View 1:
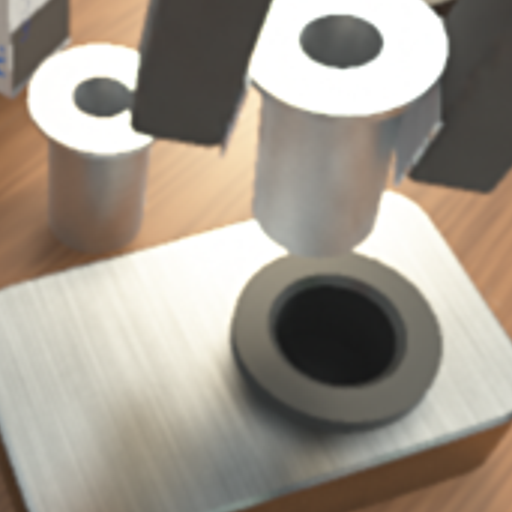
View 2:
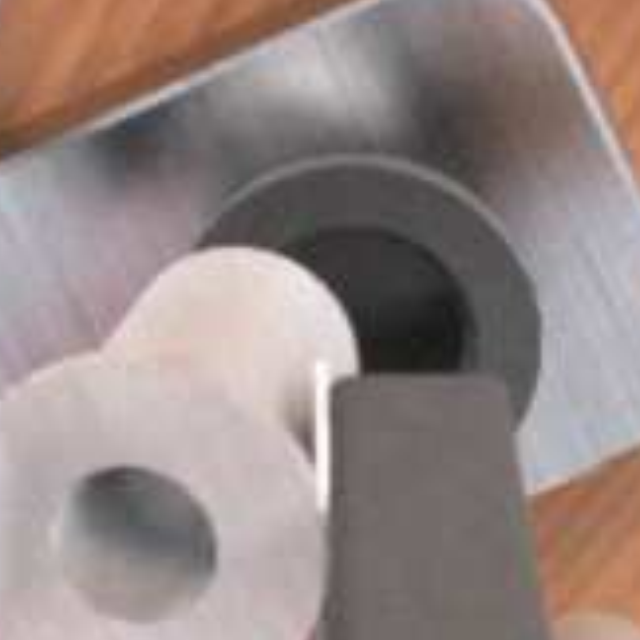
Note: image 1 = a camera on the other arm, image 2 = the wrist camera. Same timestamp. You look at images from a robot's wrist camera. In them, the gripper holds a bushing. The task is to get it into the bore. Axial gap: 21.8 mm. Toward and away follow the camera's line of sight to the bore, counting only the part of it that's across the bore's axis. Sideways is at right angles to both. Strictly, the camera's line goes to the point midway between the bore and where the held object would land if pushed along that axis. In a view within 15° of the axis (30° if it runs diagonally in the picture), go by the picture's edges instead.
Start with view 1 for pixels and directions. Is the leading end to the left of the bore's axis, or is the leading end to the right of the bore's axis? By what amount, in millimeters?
9.7 mm left

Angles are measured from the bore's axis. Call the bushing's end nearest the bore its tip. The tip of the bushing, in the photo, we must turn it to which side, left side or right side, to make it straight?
left

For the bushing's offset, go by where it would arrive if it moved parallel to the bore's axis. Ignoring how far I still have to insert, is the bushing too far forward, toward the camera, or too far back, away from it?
It's too far back.
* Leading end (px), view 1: x=314, y=208
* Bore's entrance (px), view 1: x=337, y=329
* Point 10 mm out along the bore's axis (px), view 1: x=351, y=295
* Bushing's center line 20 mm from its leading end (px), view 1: x=329, y=115
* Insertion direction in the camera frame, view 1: [-0.03, 0.56, 0.83]
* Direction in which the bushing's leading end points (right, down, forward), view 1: [0.06, 0.56, 0.82]
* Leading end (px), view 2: x=241, y=358
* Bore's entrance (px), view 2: x=354, y=342
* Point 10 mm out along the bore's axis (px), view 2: x=347, y=384
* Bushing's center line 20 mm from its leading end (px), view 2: x=183, y=459
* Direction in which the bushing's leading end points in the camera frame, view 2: [0.19, -0.20, 0.96]
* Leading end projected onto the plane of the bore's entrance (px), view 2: x=268, y=270
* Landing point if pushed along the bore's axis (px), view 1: x=289, y=290

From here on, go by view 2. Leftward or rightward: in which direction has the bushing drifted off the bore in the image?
Leftward
